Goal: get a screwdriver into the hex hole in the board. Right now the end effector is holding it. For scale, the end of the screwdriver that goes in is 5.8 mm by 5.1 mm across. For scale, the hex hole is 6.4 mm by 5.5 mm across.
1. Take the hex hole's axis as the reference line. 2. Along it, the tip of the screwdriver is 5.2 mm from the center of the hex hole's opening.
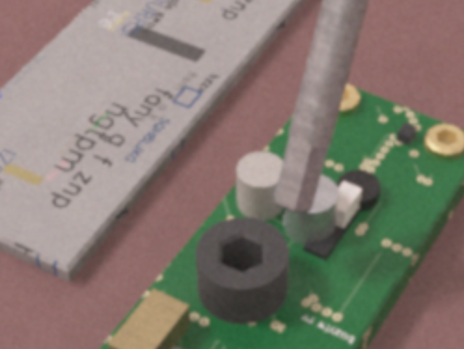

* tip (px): (292, 204)
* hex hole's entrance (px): (242, 252)
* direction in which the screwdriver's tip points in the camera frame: [-0.25, 0.90, 0.35]
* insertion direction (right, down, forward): [-0.04, 0.68, 0.73]
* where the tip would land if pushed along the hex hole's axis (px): (291, 229)
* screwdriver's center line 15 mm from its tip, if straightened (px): (294, 126)
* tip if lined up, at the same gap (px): (241, 227)
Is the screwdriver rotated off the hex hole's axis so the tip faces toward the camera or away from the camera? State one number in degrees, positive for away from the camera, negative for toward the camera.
-25
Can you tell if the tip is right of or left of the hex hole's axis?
right
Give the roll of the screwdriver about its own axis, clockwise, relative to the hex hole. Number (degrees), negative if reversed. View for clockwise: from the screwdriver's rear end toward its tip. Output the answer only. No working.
0
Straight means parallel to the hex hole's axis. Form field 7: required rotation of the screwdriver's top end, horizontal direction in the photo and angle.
Left, 13°
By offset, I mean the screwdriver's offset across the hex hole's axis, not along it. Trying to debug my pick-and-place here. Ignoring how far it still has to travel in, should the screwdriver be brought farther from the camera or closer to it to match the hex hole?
Closer
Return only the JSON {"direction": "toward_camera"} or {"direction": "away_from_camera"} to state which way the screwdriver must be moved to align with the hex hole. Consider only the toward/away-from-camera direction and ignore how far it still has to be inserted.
{"direction": "toward_camera"}
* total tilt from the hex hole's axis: 28°
